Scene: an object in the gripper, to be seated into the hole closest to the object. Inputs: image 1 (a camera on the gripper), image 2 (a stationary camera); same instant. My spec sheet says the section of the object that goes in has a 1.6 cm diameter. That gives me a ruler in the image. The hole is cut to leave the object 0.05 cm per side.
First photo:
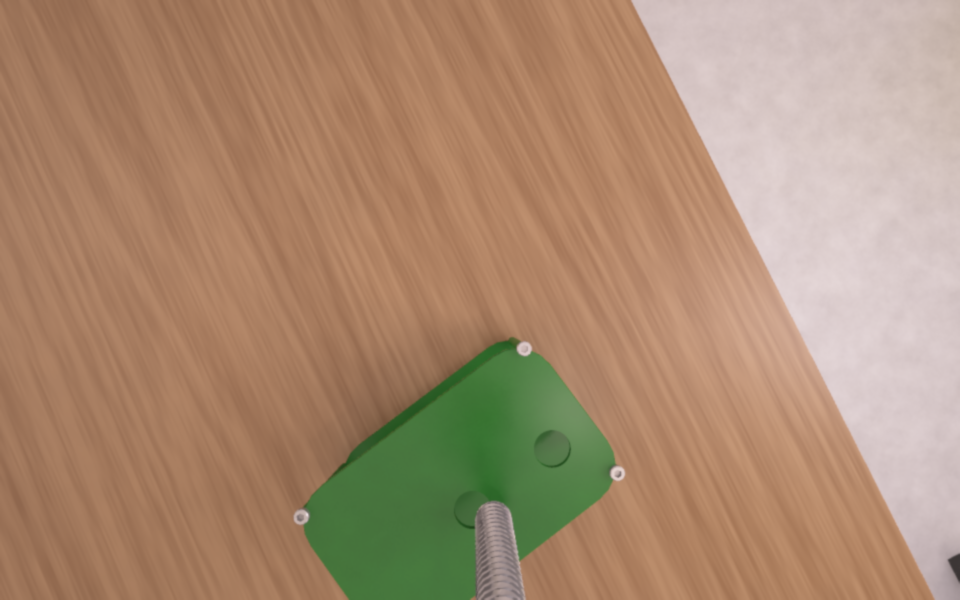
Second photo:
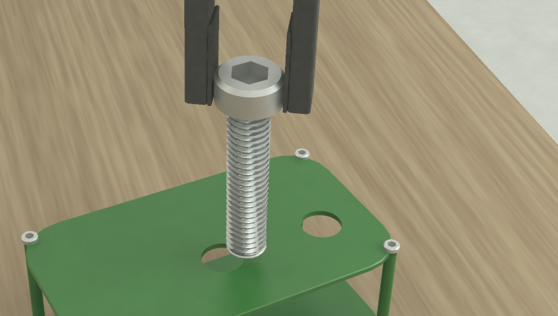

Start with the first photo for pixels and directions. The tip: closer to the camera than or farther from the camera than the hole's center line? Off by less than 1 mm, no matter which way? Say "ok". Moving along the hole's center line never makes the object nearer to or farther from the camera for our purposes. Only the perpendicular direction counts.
ok
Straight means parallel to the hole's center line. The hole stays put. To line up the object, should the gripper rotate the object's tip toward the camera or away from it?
Rotate the tip 2° away from the camera.
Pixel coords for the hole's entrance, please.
[472, 509]
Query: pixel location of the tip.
[493, 518]
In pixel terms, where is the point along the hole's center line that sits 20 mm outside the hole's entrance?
[472, 539]
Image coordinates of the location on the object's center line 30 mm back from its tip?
[498, 573]
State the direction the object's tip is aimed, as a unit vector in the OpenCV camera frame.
[-0.01, 0.00, 1.00]
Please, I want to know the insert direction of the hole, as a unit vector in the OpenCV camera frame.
[-0.01, 0.04, 1.00]
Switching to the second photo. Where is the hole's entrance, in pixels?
[222, 257]
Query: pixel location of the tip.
[246, 246]
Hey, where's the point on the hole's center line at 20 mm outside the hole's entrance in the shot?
[223, 217]
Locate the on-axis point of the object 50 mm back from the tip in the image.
[248, 143]
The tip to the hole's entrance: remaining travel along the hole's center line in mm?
6.9 mm
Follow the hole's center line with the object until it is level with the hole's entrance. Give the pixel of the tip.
[245, 259]
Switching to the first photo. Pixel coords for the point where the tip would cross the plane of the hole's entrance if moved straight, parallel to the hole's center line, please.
[492, 509]
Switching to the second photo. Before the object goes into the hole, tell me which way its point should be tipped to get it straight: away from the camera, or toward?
Toward
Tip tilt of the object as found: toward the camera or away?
As found, the tip is tilted 2° away from the camera.
